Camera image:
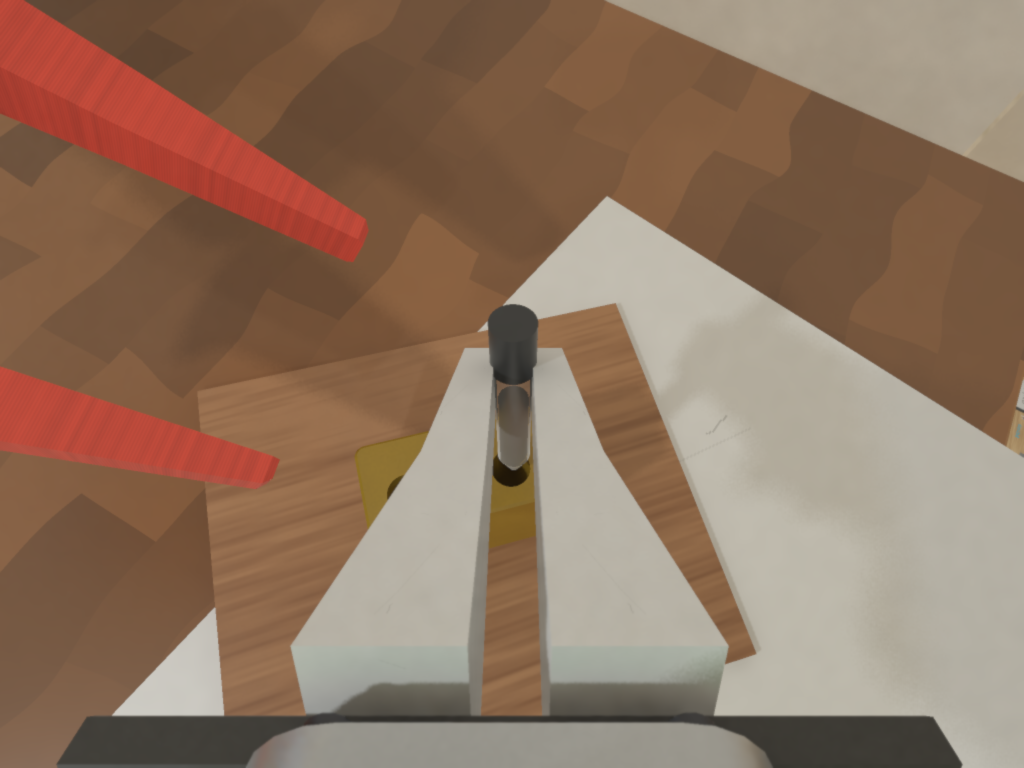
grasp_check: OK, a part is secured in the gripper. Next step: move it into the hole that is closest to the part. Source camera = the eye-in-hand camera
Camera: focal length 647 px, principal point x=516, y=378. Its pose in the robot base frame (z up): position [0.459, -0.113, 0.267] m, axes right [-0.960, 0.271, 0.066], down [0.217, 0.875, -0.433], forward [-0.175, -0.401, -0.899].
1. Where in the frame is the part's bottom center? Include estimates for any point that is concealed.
x=513, y=466
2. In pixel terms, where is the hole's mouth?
x=510, y=467
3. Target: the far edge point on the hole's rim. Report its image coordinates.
x=514, y=449
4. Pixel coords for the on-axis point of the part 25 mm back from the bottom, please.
x=513, y=414
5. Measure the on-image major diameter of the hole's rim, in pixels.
39
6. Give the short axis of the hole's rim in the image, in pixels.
37
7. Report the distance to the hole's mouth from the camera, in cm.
17.6 cm
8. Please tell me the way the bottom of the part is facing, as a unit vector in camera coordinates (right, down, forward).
[0.00, 0.60, 0.80]
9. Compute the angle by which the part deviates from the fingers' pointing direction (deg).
63.7
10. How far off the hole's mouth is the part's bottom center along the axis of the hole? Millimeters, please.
2.7 mm
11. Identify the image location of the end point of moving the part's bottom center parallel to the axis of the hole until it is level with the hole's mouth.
x=513, y=469
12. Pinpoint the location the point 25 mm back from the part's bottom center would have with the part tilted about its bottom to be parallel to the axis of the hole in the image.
x=520, y=433
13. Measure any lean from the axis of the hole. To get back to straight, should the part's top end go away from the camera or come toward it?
Toward
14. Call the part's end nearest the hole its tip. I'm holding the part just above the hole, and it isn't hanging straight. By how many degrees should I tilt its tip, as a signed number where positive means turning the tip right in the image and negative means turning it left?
-5.6°
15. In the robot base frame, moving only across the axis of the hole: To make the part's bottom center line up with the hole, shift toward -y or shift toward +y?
-y
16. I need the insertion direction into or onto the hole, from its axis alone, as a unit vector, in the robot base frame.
[0.00, 0.00, -1.00]
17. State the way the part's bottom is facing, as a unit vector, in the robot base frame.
[-0.01, 0.20, -0.98]
